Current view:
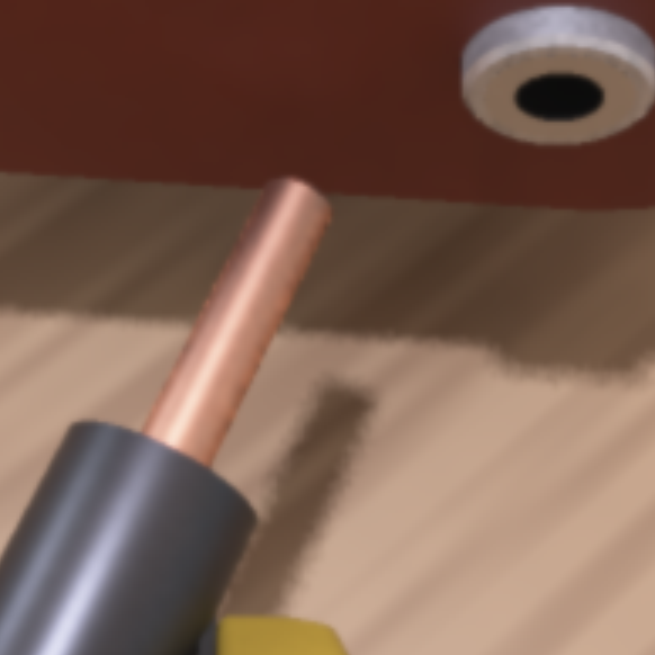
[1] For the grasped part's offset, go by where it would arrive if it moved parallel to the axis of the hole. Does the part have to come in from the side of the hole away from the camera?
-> Yes
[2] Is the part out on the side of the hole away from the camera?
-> Yes
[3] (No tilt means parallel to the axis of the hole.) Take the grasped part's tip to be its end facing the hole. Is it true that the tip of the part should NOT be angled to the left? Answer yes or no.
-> no
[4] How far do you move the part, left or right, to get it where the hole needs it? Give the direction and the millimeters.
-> 13.3 mm right
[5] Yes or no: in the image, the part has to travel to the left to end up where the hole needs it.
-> No
